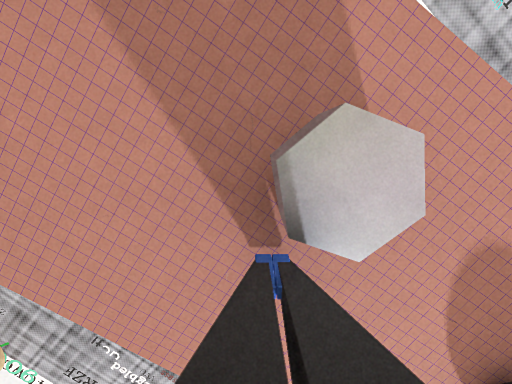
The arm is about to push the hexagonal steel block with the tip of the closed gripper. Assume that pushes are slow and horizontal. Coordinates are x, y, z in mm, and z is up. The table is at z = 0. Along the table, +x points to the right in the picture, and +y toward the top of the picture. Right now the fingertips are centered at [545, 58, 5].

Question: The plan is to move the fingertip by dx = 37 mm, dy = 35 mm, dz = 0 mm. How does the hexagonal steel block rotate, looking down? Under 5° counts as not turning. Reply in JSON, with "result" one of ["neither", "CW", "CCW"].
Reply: {"result": "CCW"}
